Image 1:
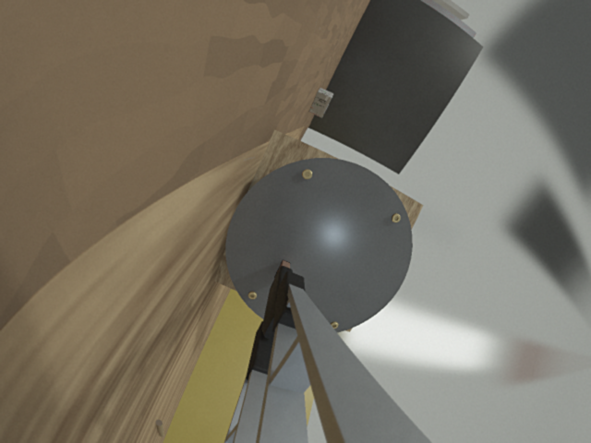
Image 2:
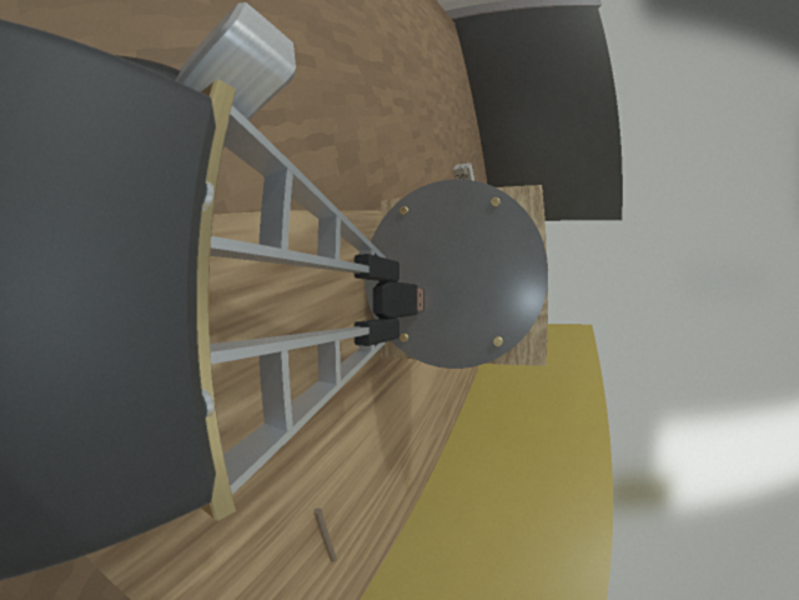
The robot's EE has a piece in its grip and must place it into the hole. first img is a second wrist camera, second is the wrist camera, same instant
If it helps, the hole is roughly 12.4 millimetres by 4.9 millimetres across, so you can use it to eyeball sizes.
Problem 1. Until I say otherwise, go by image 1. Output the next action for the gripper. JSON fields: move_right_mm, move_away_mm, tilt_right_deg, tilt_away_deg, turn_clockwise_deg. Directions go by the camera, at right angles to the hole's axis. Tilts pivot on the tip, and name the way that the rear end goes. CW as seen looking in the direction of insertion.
{"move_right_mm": -0.1, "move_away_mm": 0.0, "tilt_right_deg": 0, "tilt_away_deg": 0, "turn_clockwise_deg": 0}
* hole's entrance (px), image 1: (282, 270)
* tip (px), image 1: (282, 270)
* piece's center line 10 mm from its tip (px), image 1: (281, 278)
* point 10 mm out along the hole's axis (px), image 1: (281, 278)
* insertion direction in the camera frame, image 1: [0.00, -0.21, 0.98]
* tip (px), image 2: (419, 299)
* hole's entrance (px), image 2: (419, 299)
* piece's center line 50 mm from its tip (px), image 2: (378, 300)
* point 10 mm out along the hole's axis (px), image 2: (413, 299)
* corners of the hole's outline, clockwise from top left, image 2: (415, 289), (423, 288), (423, 310), (415, 310)
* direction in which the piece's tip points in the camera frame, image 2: [0.41, 0.00, 0.91]
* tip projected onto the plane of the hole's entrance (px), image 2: (419, 299)
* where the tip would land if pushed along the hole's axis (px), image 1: (282, 270)
